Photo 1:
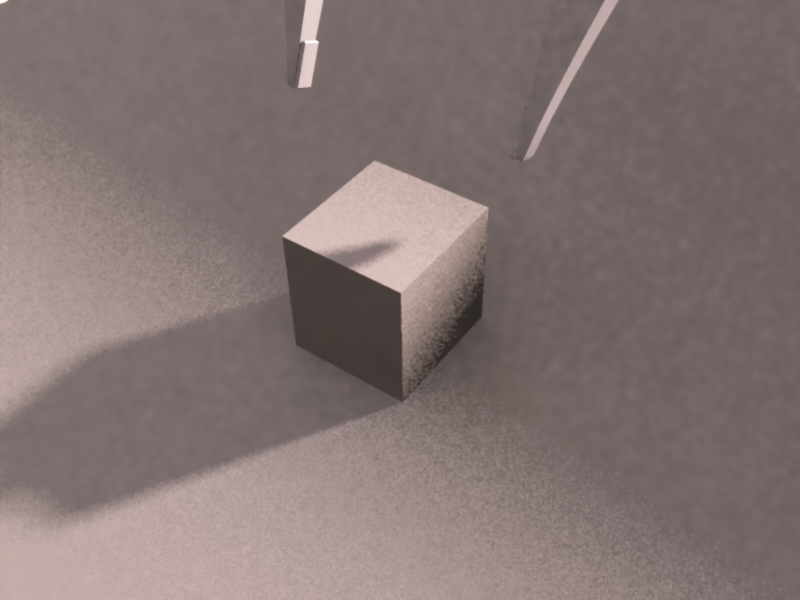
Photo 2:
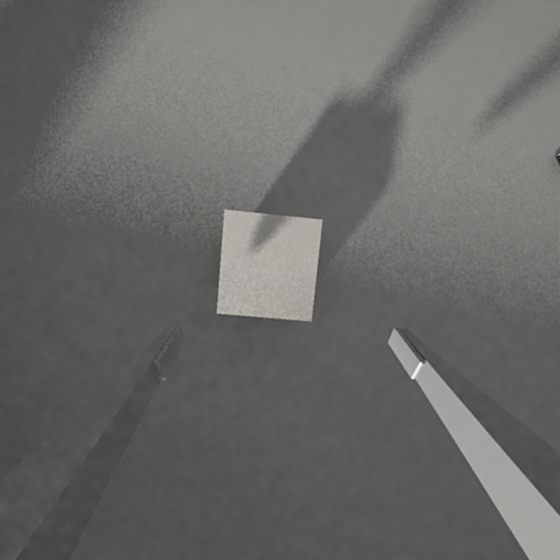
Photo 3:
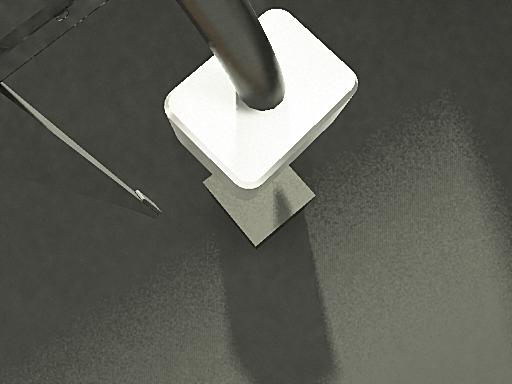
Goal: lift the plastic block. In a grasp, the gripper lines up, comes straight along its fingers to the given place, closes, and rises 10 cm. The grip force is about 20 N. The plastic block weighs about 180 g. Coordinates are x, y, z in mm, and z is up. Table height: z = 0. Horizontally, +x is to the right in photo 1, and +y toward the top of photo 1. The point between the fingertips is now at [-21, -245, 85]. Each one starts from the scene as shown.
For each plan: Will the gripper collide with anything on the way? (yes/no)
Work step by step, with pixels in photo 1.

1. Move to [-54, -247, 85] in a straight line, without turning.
Path of the gripper's tip: [404, 120] to [321, 123]
Height above the table: 85 mm to 85 mm
Nothing is in the way.
Answer: no

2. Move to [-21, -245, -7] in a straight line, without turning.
Path of the gripper's tip: [404, 120] to [406, 292]
Height above the table: 85 mm to -7 mm
After 83 mm, a finger hits the table at [323, 241].
Answer: yes

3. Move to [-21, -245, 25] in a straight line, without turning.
Path of the gripper's tip: [404, 120] to [405, 237]
Height above the table: 85 mm to 25 mm
Nothing is in the way.
Answer: no

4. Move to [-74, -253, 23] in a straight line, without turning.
Path of the gripper's tip: [404, 120] to [283, 254]
Height above the table: 85 mm to 23 mm
After 31 mm, a finger hits the plastic block at [465, 209].
Answer: yes

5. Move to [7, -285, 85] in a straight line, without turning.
Path of the gripper's tip: [404, 120] to [482, 181]
Height above the table: 85 mm to 85 mm
Nothing is in the way.
Answer: no
